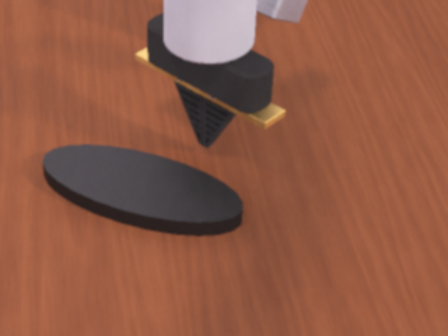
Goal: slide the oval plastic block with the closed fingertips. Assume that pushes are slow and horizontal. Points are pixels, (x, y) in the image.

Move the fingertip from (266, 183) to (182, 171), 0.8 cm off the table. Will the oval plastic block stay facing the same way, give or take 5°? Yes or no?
Yes
